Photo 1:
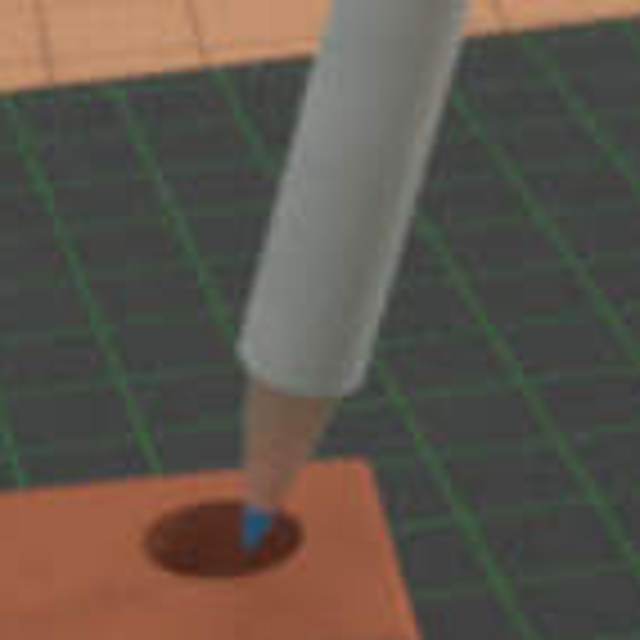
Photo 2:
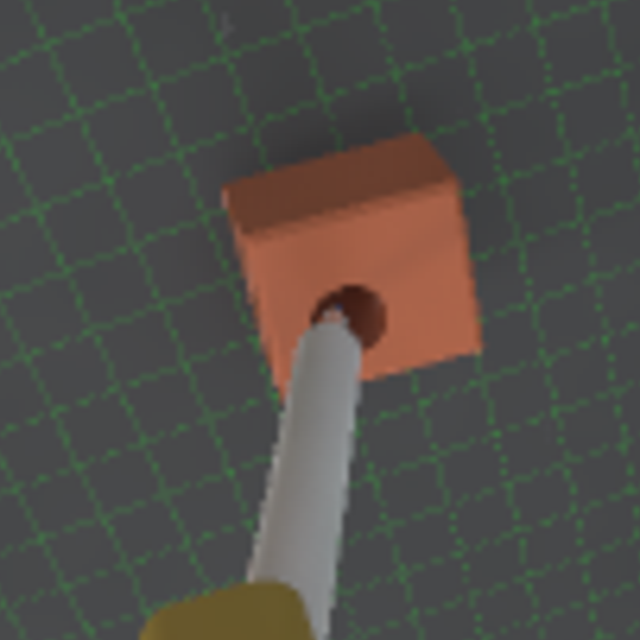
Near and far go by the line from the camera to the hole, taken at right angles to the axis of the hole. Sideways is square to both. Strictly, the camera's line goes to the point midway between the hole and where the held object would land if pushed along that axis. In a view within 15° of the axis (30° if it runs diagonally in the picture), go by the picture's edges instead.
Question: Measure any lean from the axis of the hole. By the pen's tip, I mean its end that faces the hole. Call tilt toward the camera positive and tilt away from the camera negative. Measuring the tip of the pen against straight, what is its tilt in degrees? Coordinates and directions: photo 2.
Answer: -12°
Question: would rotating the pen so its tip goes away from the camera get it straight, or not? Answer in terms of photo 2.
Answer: no
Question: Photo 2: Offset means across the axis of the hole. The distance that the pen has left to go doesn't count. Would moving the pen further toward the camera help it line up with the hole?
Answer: No
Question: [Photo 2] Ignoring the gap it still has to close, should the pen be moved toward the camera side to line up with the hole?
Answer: No
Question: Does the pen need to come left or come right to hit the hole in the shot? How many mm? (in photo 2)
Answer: Right, 0.9 mm
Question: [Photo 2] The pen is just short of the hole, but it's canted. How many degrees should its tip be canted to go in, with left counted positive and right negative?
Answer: +13°
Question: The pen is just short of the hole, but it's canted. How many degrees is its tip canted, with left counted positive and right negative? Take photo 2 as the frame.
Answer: -13°
